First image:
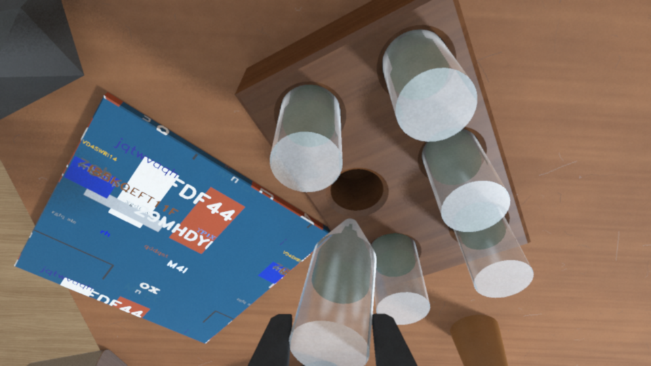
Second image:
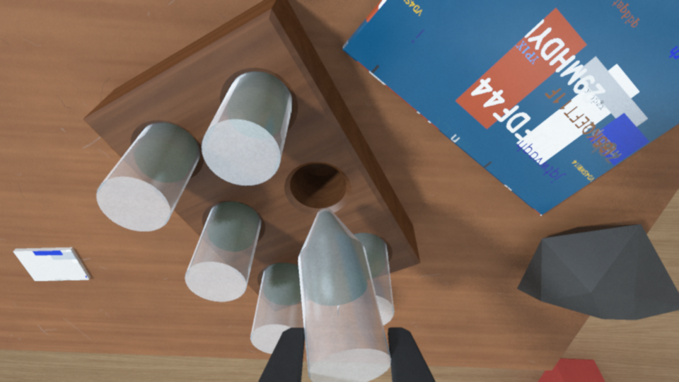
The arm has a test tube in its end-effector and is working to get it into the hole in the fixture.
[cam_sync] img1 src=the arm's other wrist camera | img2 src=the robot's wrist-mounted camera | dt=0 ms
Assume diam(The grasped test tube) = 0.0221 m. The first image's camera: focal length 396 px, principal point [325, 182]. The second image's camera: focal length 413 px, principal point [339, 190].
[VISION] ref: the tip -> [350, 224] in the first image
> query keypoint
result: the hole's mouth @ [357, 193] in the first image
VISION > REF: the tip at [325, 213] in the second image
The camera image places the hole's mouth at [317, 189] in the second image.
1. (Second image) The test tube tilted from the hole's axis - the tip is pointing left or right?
Left
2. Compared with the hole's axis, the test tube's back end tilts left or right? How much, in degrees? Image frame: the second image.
Right, 9°
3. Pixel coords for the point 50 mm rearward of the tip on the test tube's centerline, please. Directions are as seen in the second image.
[346, 345]
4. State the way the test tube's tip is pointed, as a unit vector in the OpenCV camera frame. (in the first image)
[0.16, -0.51, 0.85]
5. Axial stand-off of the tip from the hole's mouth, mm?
16.9 mm
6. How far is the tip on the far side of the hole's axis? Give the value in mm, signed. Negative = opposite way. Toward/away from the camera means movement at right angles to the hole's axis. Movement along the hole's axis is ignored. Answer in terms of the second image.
-2.3
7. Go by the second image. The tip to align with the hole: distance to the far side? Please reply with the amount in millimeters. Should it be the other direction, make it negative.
+2.3
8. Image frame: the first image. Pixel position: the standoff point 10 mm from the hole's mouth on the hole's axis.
[358, 209]
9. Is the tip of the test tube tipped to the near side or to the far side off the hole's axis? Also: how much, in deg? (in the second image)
Near side, 5°
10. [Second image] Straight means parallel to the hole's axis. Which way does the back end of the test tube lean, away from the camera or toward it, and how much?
Away from the camera, 5 degrees.
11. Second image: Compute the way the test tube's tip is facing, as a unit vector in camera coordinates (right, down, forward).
[-0.14, -0.68, 0.72]
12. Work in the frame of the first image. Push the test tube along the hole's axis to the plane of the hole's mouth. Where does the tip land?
[348, 197]
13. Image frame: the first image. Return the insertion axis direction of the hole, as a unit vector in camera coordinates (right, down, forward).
[0.01, -0.60, 0.80]
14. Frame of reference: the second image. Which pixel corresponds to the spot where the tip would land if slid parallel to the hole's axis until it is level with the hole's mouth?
[326, 185]
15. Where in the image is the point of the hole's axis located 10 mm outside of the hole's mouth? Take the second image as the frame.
[316, 205]
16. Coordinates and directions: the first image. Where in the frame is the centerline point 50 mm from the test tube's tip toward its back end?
[332, 329]
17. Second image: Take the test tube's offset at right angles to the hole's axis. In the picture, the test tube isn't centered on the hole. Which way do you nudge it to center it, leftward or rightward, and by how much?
Leftward, 3.3 mm
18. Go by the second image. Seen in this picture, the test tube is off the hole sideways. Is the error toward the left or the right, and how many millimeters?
Toward the right, 3.3 mm
